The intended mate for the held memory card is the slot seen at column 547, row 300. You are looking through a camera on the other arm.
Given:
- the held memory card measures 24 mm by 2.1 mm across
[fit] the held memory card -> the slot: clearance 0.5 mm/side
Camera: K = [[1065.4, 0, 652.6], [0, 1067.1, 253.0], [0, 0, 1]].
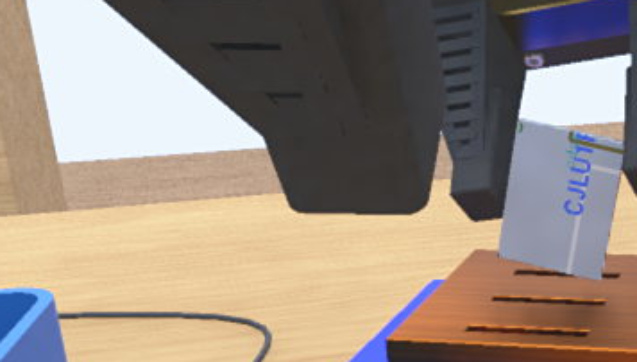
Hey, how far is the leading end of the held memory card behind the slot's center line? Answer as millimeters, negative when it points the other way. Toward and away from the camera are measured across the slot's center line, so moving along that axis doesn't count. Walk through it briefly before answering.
Leading end at [549, 267], slot at [547, 300]
Gap along the axis ≈ 4.6 mm
Pushed straight in, it lands at [550, 287]
Its miss has a component of 12.9 px away from the viewer
Scale that way ≈ 1.57 px/mm
Offset = 12.9 / 1.57 = 8.2 mm
Final answer: 8.2
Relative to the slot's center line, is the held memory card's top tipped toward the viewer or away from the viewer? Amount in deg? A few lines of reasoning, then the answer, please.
If it were straight, the held memory card would be seen about 71° from end-on
It's seen about 69° from end-on
Its top leans 71 - 69 = 2° toward the viewer, so its leading end points away from the viewer
Final answer: Toward, 2°
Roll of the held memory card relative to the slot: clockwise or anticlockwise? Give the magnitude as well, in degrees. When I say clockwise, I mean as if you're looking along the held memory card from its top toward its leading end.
Clockwise, 1°
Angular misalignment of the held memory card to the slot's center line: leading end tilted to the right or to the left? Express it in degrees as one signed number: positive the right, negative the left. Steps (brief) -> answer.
Leading end at [549, 267]
30 mm back along its center line: [571, 139]
If it were straight, that would be at [542, 136]
The difference has a component of 28.1 px to the right
At about 4.66 px/mm, that's 28.1 / 4.66 = 6.0 mm
Its top leans asin(6.0 / 30) = 12° that way, so its leading end points to the left
Final answer: -12
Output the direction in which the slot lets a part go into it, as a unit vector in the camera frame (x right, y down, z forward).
[0.02, 0.95, 0.32]
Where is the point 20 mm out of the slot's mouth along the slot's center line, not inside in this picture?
[543, 212]
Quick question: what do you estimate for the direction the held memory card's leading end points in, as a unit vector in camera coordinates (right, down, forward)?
[-0.19, 0.93, 0.33]
